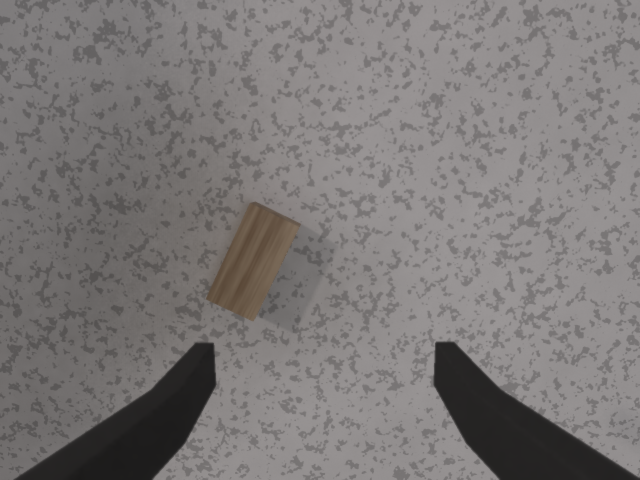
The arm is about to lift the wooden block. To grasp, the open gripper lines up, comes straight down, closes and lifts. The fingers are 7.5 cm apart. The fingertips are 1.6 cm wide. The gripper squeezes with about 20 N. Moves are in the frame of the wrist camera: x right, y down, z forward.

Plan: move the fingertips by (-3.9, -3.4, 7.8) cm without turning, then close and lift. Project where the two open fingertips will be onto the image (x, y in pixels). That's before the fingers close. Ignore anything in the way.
(185, 256) and (320, 255)

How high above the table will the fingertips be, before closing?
1.2 cm

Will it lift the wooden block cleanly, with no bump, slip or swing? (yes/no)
yes

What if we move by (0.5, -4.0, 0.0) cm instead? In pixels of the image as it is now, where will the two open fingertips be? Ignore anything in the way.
(230, 248) and (449, 247)

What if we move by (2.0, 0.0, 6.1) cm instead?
(288, 323) and (435, 323)

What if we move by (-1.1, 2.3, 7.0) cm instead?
(231, 363) and (371, 363)

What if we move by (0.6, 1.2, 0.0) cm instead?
(233, 399) and (452, 398)
